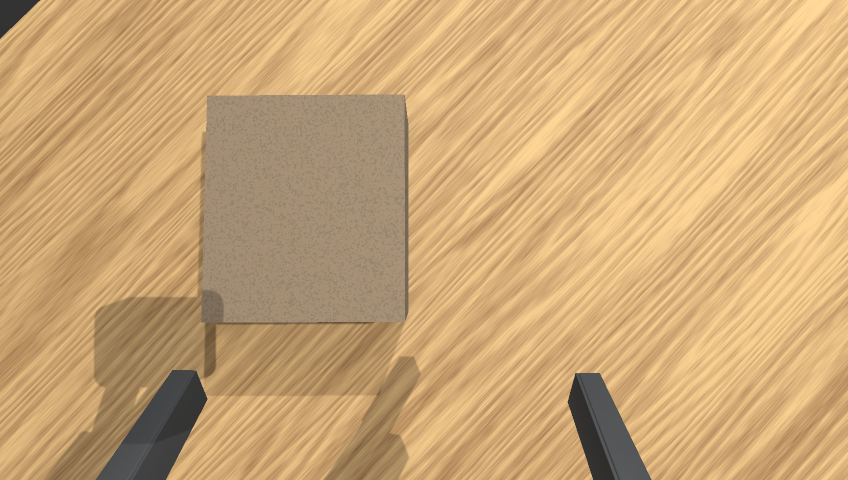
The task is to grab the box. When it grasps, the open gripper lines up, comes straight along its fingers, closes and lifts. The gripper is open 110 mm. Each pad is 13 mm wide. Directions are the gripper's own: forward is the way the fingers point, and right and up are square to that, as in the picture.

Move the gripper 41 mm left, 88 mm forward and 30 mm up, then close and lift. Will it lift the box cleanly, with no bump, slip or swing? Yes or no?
No
